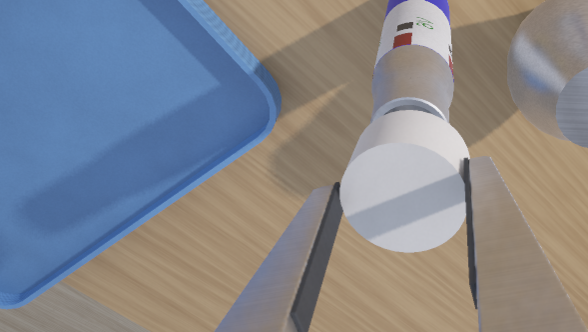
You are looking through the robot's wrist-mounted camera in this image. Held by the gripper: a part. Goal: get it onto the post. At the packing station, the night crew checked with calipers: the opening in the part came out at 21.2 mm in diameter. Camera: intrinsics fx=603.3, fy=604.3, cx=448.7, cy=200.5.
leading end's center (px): (412, 163)
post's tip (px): (409, 135)
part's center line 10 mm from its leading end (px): (407, 186)
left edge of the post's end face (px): (370, 132)
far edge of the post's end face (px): (407, 167)
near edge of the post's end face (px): (411, 99)
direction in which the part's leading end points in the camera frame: [0.06, -0.53, 0.85]
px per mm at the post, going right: 4.0
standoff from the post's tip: 19.0 mm
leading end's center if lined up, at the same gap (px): (406, 176)
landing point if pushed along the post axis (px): (414, 123)
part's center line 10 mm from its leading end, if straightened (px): (411, 188)
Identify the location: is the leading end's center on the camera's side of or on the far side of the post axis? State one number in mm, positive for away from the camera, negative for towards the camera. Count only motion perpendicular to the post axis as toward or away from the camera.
-3.4
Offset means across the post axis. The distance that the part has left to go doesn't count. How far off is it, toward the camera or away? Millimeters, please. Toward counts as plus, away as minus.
+3.4 mm
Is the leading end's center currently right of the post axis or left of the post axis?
right
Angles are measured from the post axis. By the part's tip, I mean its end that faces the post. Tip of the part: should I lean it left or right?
Left.
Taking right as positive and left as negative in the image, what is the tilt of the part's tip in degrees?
5°
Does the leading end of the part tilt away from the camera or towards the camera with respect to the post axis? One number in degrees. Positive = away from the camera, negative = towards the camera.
3
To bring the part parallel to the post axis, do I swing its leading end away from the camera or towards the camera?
towards
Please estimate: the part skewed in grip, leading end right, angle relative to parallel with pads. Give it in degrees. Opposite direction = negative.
4
